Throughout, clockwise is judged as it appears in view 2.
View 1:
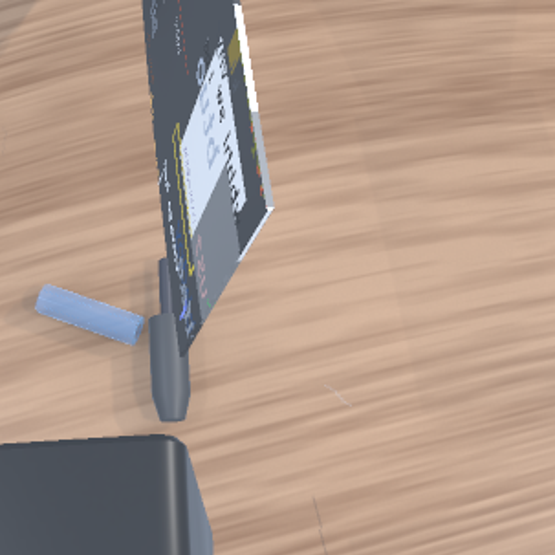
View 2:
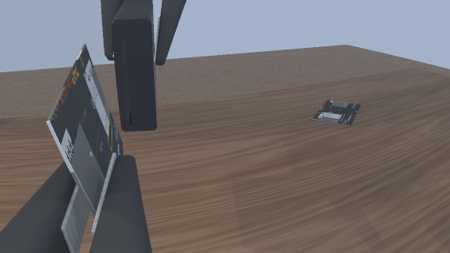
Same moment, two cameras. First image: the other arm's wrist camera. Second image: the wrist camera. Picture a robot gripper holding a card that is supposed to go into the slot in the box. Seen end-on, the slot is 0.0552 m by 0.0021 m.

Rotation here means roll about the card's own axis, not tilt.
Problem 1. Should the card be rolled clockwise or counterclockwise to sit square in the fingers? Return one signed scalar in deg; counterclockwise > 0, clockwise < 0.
-16
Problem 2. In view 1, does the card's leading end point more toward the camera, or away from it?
Toward
